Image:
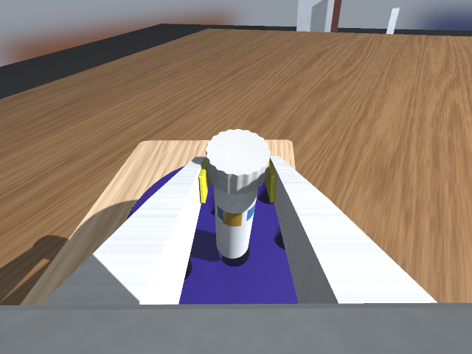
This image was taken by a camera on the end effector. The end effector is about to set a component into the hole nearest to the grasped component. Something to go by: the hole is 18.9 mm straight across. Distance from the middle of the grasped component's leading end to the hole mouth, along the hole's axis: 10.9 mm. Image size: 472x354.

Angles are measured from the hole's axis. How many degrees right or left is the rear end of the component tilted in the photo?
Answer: 3° right.
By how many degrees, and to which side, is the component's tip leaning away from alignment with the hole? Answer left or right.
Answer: 3 degrees, left
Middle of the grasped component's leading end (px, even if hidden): [232, 243]
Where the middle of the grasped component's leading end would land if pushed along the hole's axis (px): [232, 251]
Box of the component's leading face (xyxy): [218, 230, 246, 257]
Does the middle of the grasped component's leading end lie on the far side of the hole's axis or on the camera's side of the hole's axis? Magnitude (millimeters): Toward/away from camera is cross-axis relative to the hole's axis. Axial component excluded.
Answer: 0 mm
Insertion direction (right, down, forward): [0.01, 0.64, 0.77]
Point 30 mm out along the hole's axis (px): [233, 226]
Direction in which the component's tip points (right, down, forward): [-0.04, 0.63, 0.78]
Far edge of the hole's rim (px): [233, 236]
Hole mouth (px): [234, 251]
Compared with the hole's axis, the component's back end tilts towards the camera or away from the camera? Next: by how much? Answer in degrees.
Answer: 1° towards
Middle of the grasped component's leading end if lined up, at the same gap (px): [234, 243]
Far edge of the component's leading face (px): [231, 230]
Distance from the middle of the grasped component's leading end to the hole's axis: 1 mm
